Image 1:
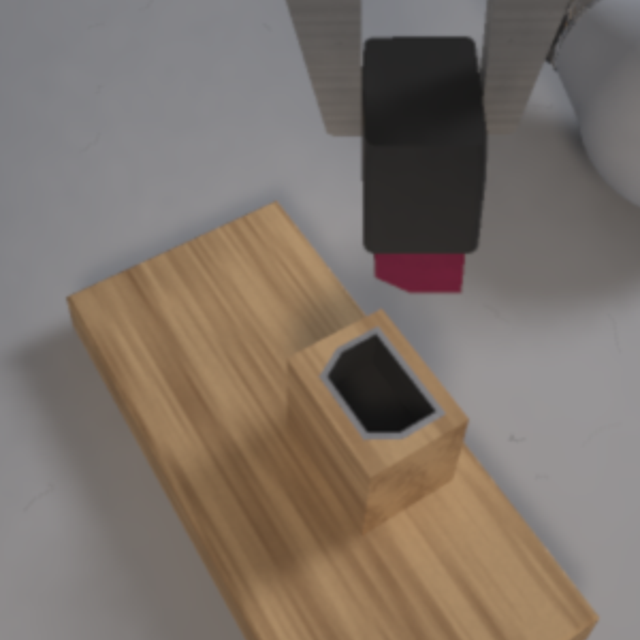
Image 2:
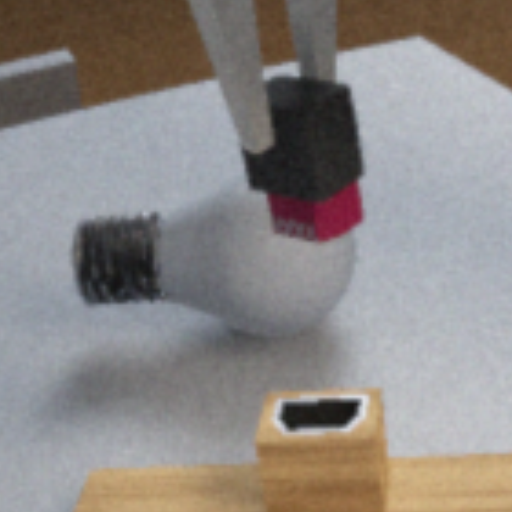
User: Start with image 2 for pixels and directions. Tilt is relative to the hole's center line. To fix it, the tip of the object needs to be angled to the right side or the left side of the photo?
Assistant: It needs to be angled to the left side.
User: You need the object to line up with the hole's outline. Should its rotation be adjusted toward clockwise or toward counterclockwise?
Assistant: It should be adjusted toward counterclockwise.
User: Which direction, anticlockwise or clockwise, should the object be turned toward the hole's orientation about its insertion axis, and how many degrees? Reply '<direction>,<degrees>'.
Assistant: anticlockwise,33
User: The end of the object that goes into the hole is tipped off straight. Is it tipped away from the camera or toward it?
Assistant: away
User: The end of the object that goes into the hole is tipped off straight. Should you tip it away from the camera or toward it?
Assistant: toward
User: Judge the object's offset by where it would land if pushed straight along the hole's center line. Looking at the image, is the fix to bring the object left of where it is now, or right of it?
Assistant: The fix is to bring it left.
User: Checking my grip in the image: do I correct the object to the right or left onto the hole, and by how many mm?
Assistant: Left, 3.7 mm
